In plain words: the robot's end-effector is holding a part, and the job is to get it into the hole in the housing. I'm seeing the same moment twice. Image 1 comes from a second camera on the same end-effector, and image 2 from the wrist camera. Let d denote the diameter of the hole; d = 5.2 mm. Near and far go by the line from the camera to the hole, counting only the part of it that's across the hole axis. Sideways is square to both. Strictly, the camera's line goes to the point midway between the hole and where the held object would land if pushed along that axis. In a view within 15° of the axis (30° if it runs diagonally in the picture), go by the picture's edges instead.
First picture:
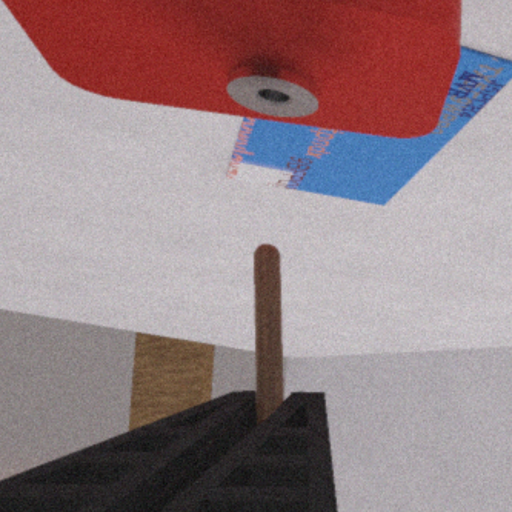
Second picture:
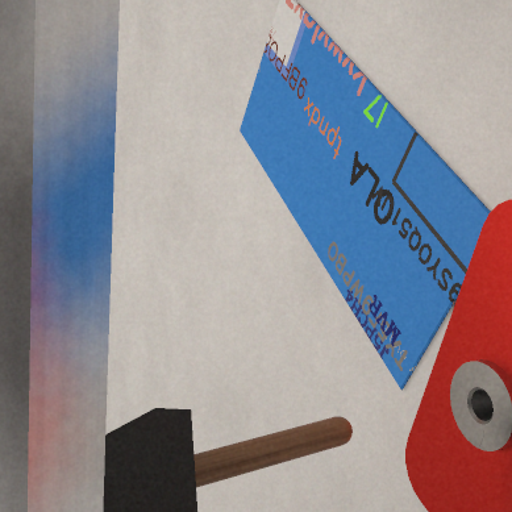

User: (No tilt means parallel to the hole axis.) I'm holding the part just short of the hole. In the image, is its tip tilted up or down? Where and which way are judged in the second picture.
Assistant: Up
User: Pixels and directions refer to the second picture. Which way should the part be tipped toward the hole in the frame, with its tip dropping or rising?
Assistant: dropping
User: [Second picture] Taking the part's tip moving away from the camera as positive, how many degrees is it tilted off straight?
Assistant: -2°
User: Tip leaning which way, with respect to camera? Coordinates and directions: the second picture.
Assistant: Toward the camera.
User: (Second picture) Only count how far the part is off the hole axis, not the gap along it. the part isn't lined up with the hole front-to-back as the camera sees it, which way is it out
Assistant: back, away from the camera
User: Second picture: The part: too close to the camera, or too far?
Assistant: Too far
